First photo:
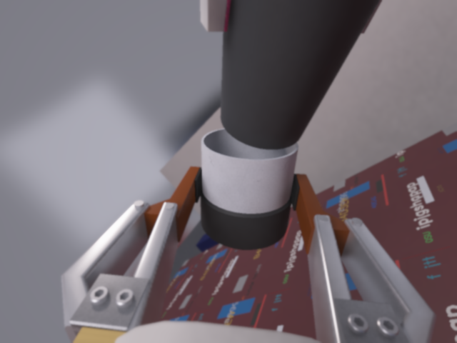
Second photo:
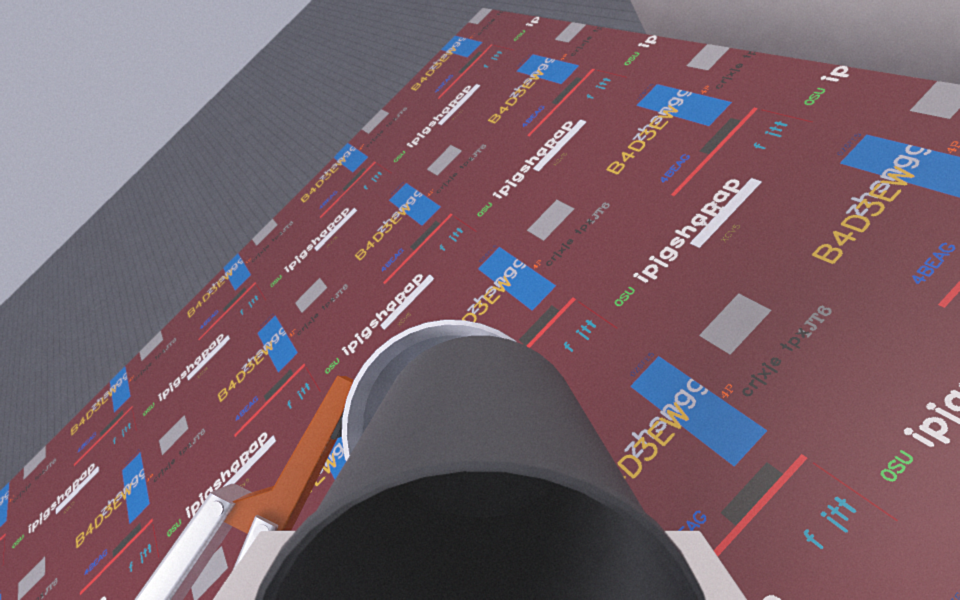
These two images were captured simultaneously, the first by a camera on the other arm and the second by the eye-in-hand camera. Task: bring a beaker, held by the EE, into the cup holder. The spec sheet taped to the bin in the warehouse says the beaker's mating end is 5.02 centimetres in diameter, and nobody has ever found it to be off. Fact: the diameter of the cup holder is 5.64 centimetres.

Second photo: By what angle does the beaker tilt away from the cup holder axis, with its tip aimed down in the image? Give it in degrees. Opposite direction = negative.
-22.4
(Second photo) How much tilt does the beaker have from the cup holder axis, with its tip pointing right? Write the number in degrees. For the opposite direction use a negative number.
1.7
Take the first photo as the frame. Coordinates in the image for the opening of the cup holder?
[249, 140]
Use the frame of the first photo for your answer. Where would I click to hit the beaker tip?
[261, 120]
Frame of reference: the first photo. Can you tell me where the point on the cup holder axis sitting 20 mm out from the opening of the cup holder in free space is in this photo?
[251, 108]
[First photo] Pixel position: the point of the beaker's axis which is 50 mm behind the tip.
[286, 32]
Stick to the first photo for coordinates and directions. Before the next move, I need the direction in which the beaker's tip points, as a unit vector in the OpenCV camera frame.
[-0.13, 0.66, 0.74]
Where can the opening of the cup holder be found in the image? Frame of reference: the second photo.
[451, 428]
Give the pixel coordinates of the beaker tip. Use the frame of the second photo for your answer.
[480, 430]
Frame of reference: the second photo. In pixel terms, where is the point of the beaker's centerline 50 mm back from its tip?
[480, 547]
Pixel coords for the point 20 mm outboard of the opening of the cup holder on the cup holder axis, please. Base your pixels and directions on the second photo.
[450, 431]
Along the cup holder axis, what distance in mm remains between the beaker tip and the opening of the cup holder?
12.0 mm
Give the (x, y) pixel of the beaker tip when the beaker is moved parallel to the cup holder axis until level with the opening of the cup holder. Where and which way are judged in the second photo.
[478, 428]
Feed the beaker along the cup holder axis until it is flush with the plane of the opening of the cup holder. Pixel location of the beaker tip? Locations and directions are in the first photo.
[260, 139]
